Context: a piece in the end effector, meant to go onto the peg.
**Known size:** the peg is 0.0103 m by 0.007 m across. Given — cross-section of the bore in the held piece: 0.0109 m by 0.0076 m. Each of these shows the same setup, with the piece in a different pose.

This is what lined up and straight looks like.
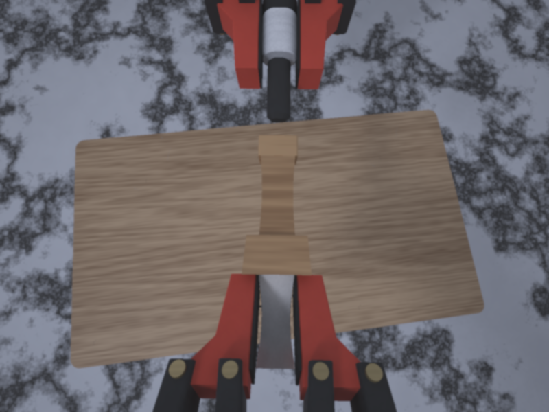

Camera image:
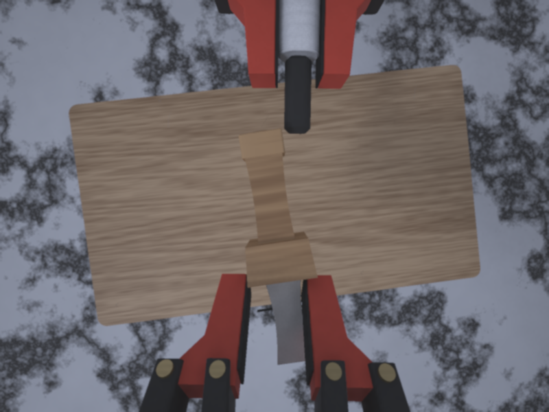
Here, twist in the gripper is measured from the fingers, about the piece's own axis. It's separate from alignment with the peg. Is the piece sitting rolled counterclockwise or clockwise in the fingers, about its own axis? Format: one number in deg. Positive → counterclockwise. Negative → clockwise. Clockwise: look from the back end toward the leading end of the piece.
0

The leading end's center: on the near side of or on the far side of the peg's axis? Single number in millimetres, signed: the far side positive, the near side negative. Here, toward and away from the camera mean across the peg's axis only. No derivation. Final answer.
-3.6

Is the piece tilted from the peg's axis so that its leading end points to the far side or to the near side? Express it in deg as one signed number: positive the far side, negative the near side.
1

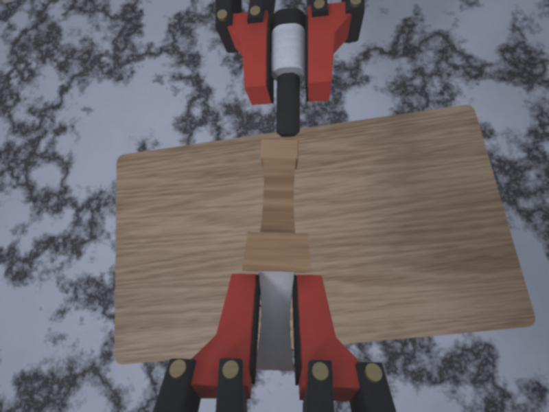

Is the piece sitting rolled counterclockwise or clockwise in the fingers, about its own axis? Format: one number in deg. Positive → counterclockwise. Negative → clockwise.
0

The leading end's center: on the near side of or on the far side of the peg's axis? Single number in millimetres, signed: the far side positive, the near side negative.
3.5

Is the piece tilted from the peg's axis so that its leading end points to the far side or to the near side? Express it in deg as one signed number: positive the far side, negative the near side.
6
